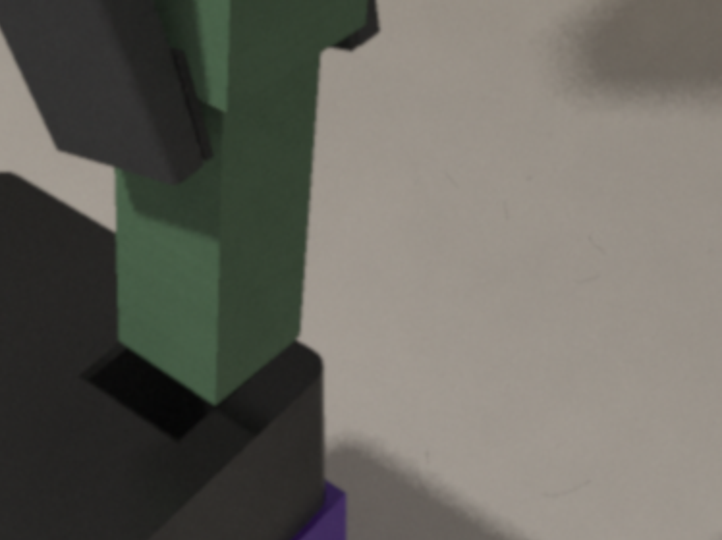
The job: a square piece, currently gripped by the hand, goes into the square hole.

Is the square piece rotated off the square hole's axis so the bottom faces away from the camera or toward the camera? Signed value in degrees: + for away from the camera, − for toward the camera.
-2
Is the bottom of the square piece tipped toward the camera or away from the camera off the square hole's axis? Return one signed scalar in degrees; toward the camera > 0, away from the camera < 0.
2
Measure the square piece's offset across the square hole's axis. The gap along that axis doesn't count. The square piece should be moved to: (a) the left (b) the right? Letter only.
a
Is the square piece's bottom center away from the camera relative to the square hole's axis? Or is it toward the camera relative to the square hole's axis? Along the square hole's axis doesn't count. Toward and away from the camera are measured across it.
toward
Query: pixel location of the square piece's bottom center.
(210, 340)
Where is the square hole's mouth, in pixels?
(174, 367)
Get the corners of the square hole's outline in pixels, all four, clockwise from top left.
(87, 375), (172, 305), (262, 360), (178, 436)
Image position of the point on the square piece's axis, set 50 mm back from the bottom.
(216, 48)
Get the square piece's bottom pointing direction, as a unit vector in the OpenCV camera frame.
[-0.02, 0.81, 0.58]
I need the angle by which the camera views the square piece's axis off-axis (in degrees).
46°
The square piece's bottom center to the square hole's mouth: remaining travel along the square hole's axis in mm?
12.9 mm
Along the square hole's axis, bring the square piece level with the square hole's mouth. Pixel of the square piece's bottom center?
(215, 399)
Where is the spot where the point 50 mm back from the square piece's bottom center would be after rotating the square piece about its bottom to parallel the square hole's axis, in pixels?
(185, 59)
